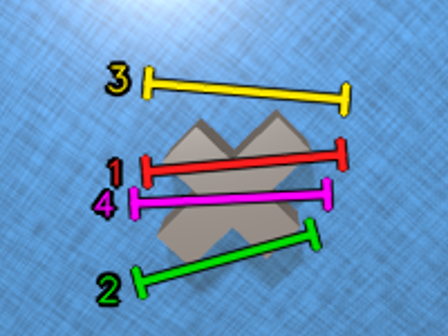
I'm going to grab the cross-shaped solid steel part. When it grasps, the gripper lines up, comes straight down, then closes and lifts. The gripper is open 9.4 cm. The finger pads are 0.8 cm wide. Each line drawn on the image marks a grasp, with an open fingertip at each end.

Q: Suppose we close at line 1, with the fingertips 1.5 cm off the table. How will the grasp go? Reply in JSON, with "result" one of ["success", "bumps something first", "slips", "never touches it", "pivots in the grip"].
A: {"result": "success"}
